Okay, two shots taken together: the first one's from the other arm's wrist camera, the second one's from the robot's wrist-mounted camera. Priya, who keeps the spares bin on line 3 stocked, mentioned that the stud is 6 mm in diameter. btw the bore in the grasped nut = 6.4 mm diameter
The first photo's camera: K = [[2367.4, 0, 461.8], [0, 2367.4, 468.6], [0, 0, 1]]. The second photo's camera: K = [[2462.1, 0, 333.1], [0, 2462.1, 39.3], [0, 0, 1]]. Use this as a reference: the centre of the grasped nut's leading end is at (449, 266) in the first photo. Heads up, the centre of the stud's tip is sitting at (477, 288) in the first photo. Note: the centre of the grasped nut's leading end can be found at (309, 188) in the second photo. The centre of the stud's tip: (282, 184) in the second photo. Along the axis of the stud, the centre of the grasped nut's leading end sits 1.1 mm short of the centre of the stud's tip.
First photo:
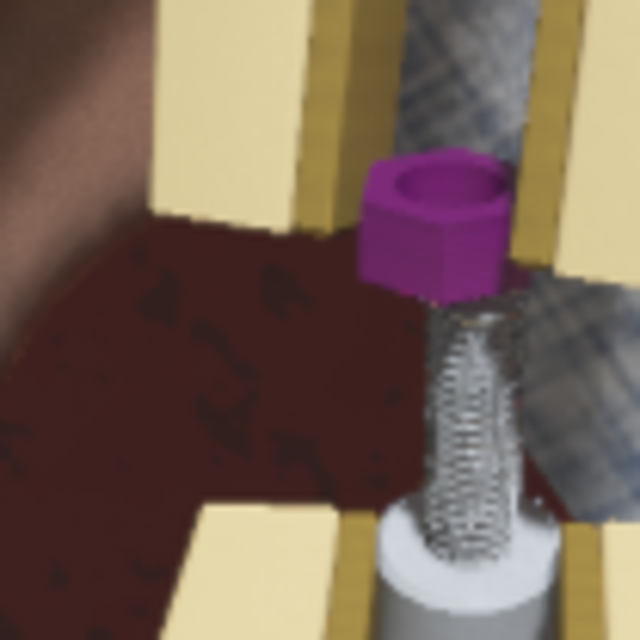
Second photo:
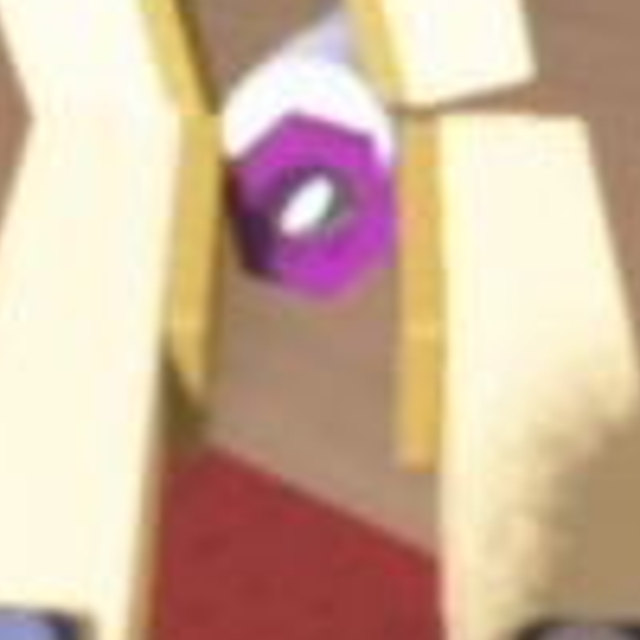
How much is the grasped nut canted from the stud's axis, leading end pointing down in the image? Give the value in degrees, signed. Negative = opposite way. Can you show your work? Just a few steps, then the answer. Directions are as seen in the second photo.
Leading end at (309, 188)
10 mm back along its center line: (307, 241)
If it were straight, that would be at (297, 211)
The difference has a component of 31.0 px down in the image
At about 17.28 px/mm, that's 31.0 / 17.28 = 1.8 mm
Its rear end leans asin(1.8 / 10) = 10° that way, so its leading end points up in the image
Final answer: -10
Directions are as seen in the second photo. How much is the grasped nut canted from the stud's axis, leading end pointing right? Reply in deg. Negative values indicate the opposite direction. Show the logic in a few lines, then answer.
Leading end at (309, 188)
10 mm back along its center line: (307, 241)
If it were straight, that would be at (297, 211)
The difference has a component of 10.1 px right
At about 17.38 px/mm, that's 10.1 / 17.38 = 0.6 mm
Its rear end leans asin(0.6 / 10) = 3° that way, so its leading end points left
Final answer: -3
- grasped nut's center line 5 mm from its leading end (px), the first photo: (451, 186)
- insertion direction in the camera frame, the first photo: [-0.02, 0.75, 0.66]
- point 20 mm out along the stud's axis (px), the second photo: (253, 232)
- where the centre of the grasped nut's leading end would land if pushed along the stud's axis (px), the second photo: (310, 185)
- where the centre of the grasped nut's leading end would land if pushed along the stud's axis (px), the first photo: (449, 282)
